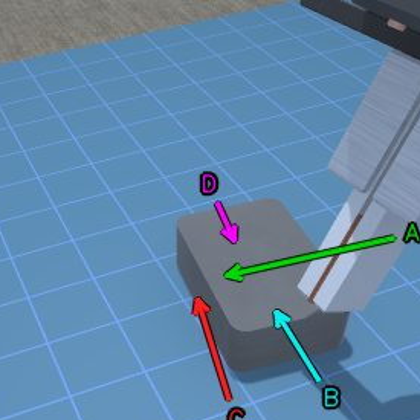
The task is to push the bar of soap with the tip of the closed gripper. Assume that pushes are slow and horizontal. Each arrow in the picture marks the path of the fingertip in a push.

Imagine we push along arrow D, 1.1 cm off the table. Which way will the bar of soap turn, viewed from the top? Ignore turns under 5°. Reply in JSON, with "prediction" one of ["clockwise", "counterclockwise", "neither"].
{"prediction": "neither"}
